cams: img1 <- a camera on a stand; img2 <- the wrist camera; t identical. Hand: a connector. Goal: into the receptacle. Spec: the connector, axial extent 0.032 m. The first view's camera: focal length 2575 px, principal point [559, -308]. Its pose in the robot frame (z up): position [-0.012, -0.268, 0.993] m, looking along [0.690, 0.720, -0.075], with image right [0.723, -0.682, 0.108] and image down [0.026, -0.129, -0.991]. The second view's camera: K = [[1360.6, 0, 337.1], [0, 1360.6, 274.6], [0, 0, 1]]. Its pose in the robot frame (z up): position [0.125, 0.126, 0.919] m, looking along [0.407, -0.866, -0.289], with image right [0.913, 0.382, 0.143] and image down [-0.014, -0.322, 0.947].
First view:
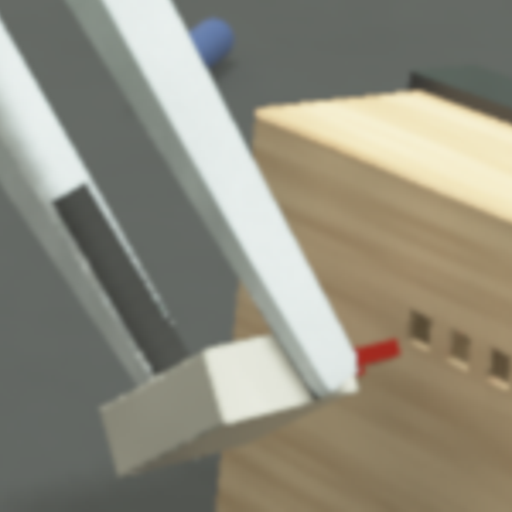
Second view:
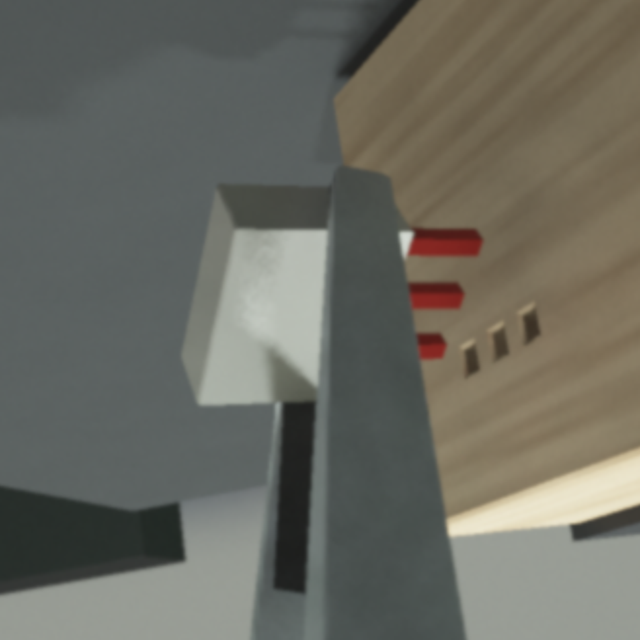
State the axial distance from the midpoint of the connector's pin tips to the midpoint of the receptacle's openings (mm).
9.6
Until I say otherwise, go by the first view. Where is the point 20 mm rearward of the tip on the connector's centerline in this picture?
[239, 396]
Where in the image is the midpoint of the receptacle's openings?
[457, 348]
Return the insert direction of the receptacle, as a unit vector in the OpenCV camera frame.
[0.72, 0.03, 0.69]
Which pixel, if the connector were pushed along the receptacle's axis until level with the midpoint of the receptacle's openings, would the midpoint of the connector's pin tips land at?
[413, 356]
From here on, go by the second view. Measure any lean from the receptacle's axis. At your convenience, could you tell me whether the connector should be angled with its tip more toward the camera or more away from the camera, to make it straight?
Away
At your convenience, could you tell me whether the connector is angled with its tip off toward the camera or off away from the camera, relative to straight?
Toward
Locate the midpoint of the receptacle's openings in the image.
[497, 342]
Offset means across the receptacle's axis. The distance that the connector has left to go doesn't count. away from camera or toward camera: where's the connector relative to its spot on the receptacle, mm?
toward camera, 7.2 mm
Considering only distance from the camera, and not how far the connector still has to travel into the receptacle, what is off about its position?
It is too close to the camera
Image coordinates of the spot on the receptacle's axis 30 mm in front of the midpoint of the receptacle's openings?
[284, 350]
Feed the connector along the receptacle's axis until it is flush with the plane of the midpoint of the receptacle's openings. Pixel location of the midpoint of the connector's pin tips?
[525, 294]
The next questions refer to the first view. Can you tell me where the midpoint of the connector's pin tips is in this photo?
[358, 367]
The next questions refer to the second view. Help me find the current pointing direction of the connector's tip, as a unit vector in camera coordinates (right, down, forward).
[0.93, 0.00, 0.38]
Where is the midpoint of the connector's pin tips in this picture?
[458, 295]
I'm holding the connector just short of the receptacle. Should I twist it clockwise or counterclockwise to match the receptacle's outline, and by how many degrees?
Clockwise, 35 degrees.
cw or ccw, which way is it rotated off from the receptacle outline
ccw
